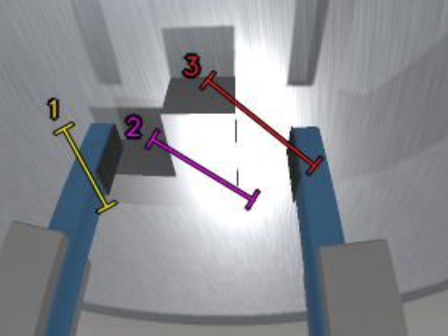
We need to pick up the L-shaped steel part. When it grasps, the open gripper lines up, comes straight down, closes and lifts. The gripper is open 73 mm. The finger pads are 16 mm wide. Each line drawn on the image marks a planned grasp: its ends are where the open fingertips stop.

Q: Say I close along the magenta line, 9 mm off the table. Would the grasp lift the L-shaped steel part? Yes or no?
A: Yes
